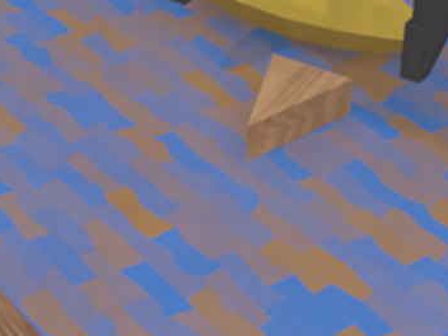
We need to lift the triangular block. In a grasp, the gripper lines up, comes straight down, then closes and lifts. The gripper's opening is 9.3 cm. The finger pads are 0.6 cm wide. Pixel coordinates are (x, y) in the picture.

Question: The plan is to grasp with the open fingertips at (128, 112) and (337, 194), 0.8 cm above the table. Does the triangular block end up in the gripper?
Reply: No
